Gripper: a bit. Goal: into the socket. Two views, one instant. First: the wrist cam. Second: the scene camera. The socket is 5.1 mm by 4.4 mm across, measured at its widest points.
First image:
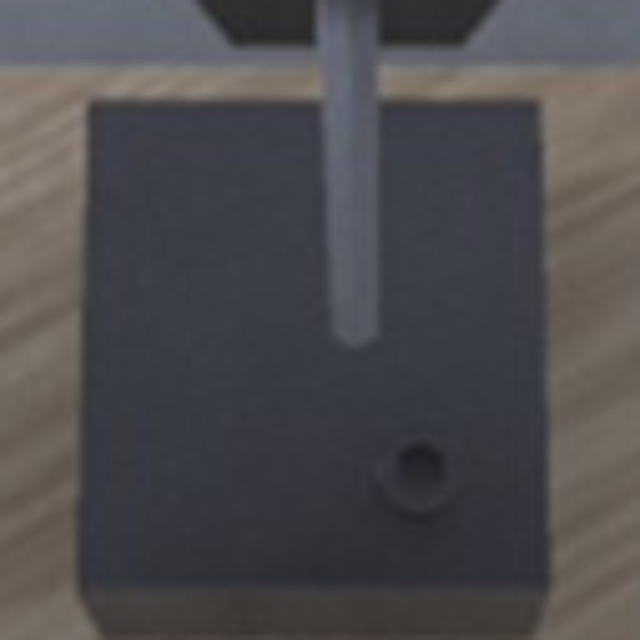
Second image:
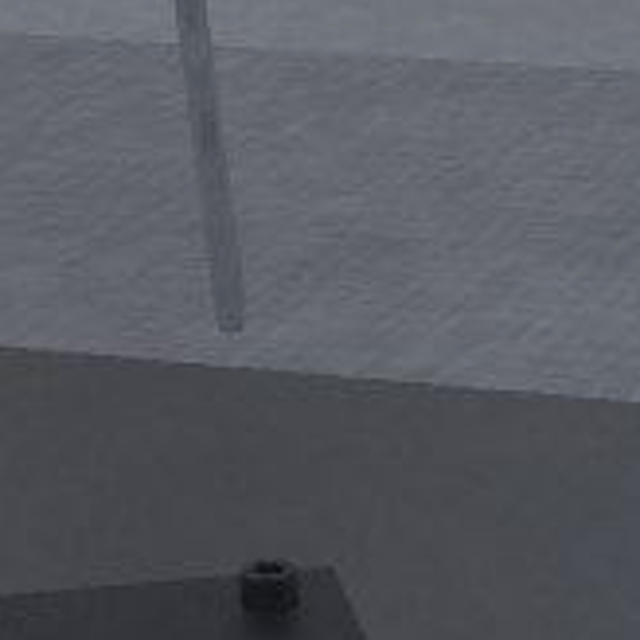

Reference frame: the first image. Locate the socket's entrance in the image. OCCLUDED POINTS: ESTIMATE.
(420, 466)
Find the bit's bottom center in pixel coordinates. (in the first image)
(354, 324)
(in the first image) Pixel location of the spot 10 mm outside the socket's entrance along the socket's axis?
(422, 445)
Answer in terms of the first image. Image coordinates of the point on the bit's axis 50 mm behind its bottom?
(350, 91)
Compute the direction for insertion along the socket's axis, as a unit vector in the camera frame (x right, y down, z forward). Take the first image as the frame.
[0.00, 0.27, 0.96]
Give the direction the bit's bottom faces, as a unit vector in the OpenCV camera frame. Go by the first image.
[0.01, 0.35, 0.94]
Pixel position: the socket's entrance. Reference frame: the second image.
(268, 568)
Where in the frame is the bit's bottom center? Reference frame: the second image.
(233, 328)
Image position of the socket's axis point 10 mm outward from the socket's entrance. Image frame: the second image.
(265, 505)
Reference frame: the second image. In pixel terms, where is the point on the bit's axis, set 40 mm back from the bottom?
(197, 58)
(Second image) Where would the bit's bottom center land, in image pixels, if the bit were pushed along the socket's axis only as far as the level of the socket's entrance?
(245, 587)
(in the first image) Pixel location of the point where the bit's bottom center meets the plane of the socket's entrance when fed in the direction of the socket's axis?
(353, 423)
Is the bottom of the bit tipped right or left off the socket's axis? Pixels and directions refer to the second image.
Right
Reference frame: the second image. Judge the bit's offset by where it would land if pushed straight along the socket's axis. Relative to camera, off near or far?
Near
